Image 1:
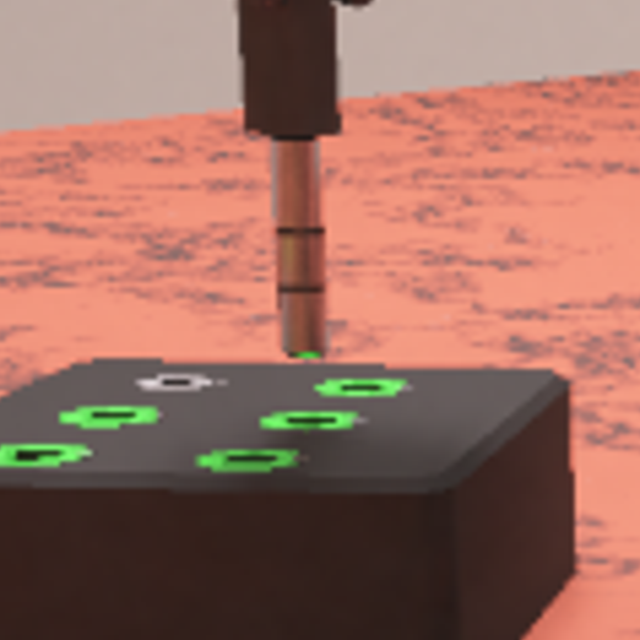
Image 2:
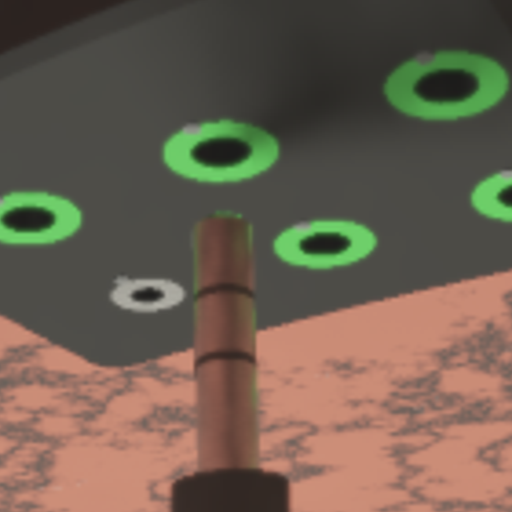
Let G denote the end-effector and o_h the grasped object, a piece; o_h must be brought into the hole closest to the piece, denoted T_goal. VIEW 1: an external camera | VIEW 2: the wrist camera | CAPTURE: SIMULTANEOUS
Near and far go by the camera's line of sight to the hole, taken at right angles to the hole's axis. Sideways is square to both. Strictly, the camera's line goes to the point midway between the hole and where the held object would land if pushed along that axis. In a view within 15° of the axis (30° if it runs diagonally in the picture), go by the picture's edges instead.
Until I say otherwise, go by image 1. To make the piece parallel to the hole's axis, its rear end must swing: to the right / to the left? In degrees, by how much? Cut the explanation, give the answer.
0.0°
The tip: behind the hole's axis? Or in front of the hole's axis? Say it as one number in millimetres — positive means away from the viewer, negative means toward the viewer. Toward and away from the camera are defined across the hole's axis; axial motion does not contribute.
0.0
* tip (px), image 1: (305, 355)
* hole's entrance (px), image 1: (310, 421)
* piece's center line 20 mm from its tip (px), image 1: (297, 207)
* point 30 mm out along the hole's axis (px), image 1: (297, 199)
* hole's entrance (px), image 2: (221, 152)
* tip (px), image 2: (222, 222)
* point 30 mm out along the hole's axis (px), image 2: (225, 402)
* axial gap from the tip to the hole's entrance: 9.0 mm
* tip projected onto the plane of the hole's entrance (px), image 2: (222, 152)
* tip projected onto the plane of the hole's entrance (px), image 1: (309, 421)
